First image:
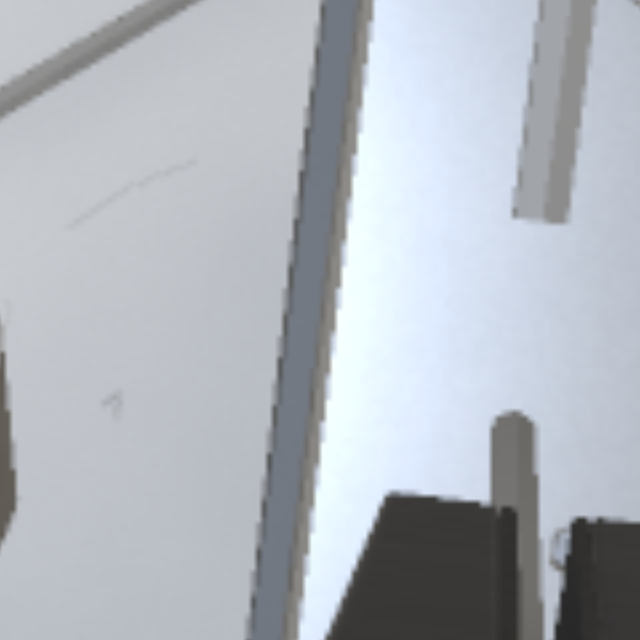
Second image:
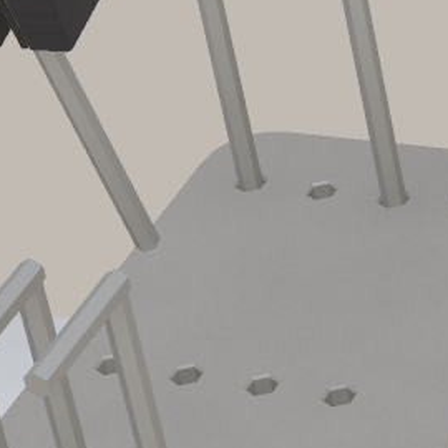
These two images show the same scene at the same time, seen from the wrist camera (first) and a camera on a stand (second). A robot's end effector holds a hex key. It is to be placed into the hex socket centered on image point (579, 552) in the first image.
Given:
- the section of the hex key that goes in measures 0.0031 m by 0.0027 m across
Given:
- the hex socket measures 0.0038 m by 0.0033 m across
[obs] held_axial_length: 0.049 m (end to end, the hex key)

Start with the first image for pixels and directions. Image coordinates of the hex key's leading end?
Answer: [512, 431]
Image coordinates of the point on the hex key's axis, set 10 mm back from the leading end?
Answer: [513, 486]
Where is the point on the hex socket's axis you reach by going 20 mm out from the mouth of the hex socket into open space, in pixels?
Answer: [616, 601]
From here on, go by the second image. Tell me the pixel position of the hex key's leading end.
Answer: [148, 243]
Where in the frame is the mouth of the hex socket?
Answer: [186, 374]
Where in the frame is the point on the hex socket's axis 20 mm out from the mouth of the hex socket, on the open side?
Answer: [153, 237]
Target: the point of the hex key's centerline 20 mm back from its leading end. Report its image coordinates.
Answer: [89, 130]
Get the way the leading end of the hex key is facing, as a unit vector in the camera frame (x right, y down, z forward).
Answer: [0.29, 0.67, 0.68]
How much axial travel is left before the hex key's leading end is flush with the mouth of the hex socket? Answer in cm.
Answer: 1.19 cm
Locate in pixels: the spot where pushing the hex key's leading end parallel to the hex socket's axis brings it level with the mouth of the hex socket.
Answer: [168, 323]
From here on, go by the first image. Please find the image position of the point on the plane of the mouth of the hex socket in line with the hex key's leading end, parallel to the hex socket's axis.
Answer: [497, 412]
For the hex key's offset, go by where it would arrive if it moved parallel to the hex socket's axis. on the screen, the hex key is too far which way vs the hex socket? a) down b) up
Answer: b
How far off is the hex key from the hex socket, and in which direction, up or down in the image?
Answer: 9.7 mm up
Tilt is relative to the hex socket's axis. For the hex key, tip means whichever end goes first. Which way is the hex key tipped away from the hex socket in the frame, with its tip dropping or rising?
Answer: rising
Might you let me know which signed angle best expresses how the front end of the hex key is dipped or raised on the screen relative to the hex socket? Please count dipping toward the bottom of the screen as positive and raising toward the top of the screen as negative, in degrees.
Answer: -13.4°
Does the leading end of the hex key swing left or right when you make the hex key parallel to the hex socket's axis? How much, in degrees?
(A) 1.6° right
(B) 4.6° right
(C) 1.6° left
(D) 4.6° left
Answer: D
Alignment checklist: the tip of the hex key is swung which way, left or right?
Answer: right
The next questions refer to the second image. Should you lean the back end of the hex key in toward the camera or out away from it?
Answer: away
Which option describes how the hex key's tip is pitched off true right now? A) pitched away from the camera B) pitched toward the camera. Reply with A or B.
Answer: A
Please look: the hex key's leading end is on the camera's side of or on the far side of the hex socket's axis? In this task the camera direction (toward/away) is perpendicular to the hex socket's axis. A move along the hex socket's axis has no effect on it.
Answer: far side
